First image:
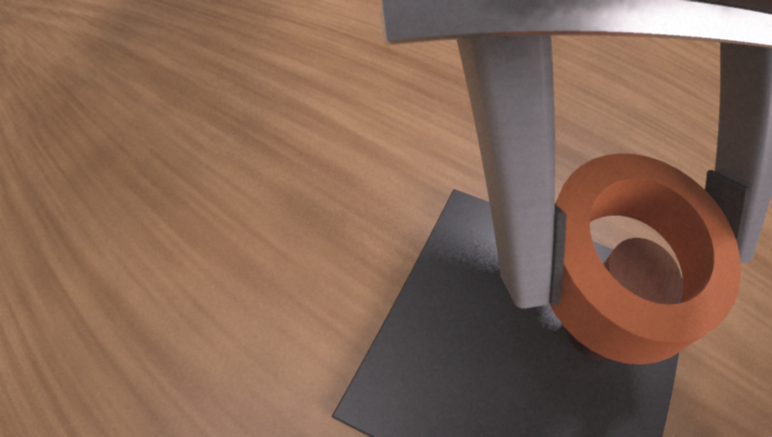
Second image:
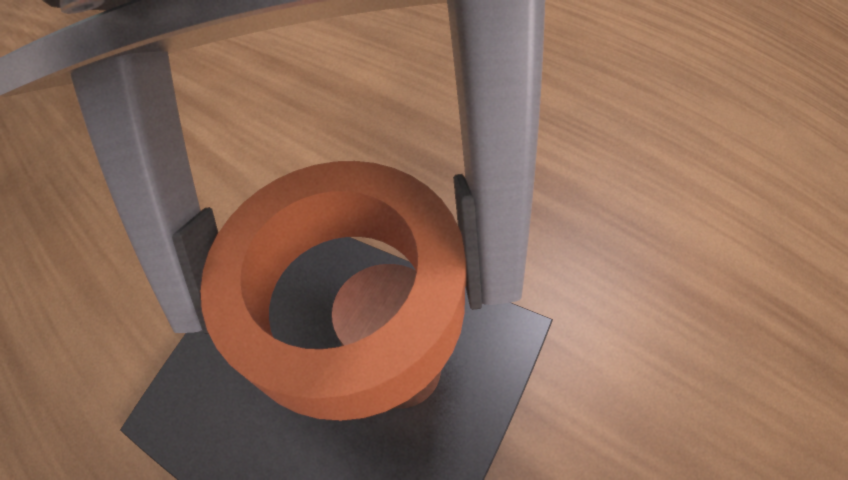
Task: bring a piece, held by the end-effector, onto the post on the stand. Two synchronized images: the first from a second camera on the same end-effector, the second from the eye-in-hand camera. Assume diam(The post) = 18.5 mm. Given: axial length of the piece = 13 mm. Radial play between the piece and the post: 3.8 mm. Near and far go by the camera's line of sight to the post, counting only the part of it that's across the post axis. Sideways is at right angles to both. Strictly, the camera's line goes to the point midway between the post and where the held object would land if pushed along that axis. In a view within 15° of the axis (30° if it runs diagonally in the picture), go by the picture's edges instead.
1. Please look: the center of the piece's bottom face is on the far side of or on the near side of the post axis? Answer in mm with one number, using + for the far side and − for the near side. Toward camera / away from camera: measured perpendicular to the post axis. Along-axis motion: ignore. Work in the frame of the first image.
-5.5
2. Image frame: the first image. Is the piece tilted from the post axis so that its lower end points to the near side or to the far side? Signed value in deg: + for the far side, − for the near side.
2
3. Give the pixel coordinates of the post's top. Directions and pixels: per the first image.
(647, 274)
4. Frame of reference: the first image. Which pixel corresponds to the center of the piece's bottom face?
(628, 269)
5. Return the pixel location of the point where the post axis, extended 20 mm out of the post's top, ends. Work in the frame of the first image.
(694, 220)
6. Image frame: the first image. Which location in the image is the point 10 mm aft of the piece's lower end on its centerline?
(649, 244)
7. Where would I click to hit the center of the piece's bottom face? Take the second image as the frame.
(344, 302)
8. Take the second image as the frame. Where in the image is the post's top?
(386, 310)
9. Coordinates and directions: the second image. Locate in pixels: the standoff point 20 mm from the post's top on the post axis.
(371, 242)
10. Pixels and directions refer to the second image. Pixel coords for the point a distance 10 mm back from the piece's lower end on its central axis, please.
(330, 272)
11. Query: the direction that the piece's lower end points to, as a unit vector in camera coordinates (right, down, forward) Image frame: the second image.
[0.07, 0.56, 0.83]
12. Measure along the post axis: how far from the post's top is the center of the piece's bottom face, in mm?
3.5 mm
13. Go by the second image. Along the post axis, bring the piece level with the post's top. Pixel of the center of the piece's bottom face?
(347, 312)
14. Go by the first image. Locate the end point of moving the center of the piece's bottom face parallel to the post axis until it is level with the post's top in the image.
(622, 278)
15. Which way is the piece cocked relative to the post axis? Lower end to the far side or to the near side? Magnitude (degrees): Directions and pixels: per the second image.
0 deg
